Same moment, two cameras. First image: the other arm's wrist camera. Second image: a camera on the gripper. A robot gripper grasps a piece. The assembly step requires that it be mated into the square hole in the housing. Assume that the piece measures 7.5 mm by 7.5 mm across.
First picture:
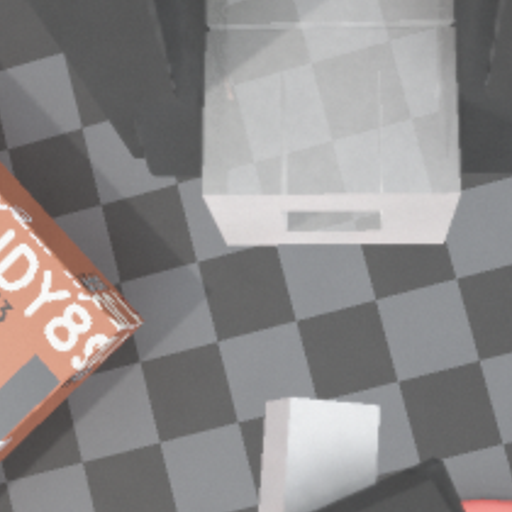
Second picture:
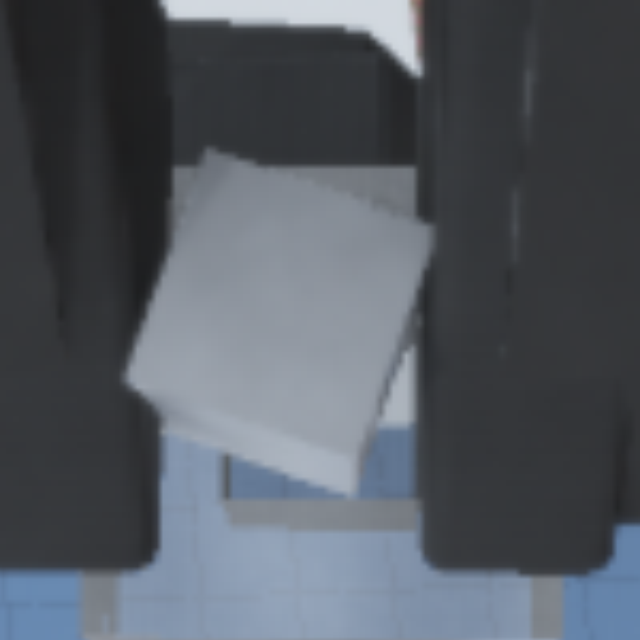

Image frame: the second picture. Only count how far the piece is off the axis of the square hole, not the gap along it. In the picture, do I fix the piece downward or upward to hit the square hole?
Fix it upward in the picture.
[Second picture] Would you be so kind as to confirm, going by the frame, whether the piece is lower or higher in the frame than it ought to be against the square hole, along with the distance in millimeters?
Lower, 1 mm
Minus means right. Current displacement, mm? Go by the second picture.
1 mm
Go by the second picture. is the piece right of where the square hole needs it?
no
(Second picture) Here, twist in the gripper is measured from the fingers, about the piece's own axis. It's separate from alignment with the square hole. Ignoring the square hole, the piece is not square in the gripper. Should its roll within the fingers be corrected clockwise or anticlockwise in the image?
Anticlockwise
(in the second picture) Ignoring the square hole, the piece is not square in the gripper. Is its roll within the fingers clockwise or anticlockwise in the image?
Clockwise
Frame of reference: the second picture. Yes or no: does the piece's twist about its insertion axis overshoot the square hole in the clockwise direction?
Yes
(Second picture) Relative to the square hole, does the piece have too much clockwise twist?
Yes.
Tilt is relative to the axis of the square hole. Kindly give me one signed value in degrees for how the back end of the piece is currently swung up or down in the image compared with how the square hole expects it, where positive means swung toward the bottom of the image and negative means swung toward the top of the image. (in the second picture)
+4°
